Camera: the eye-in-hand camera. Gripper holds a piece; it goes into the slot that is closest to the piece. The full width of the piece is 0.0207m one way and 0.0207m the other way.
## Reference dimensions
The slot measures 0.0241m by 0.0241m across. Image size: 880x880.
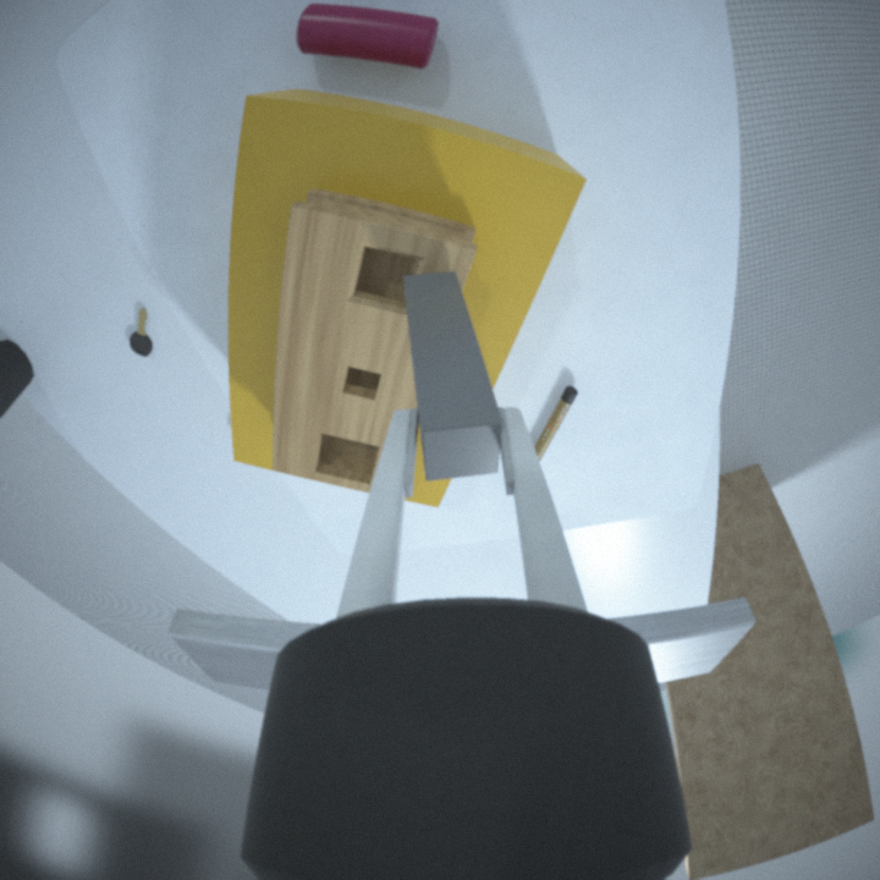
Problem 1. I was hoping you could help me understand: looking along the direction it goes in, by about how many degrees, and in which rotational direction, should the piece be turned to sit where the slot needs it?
18° clockwise
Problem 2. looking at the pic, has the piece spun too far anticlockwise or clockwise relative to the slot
anticlockwise
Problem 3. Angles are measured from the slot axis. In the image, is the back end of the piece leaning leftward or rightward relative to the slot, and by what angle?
Rightward, 9°
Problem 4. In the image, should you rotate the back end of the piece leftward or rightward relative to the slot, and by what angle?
Leftward, 9°
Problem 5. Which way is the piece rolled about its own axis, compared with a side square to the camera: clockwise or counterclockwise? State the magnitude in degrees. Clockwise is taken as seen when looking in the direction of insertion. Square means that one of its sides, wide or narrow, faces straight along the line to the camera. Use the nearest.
Clockwise, 7°
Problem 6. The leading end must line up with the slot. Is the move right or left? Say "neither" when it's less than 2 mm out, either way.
Left
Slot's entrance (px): (385, 280)
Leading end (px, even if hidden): (430, 295)
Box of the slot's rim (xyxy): [352, 247, 420, 311]
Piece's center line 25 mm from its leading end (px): (437, 327)
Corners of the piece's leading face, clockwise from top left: (404, 276), (453, 271), (454, 313), (408, 317)
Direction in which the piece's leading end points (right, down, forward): [-0.12, -0.72, 0.68]
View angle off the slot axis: 26°
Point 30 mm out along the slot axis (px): (373, 314)
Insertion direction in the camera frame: [0.03, -0.69, 0.72]
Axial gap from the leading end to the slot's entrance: 4.1 mm
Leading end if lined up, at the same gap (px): (383, 284)
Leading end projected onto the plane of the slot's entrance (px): (430, 290)
